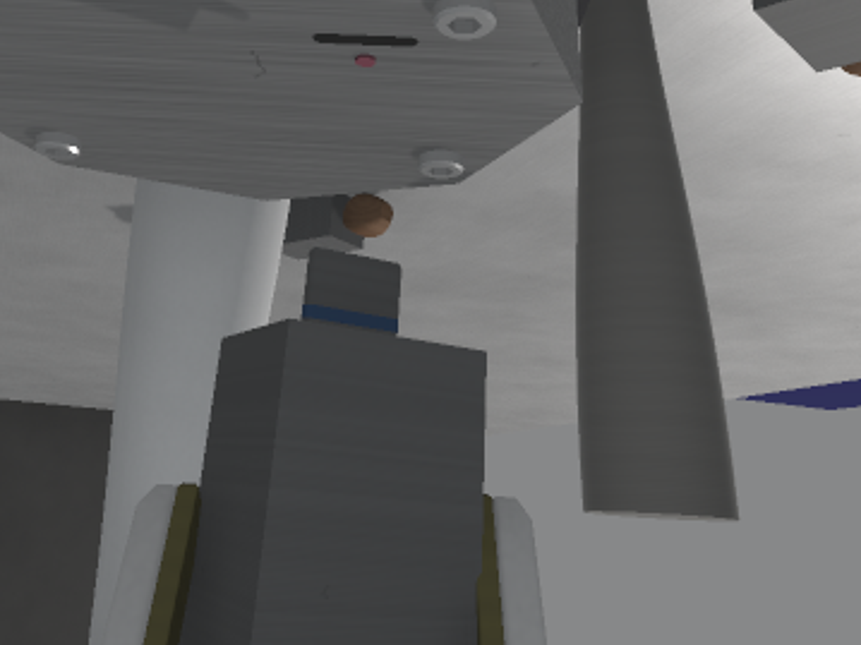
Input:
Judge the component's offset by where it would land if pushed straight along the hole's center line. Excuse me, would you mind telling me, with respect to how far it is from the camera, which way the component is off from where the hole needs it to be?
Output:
Too far from the camera
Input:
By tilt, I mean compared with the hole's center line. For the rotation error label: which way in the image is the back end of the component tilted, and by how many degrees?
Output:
Left, 1.5°
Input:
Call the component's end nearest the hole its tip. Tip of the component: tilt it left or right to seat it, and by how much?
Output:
Left by 1.5°
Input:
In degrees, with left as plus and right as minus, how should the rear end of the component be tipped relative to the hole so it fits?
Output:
-1.5°
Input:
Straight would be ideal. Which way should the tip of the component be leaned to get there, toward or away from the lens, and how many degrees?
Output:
Away from the lens, 2.4°
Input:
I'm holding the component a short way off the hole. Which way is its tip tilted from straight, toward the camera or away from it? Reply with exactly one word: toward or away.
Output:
toward
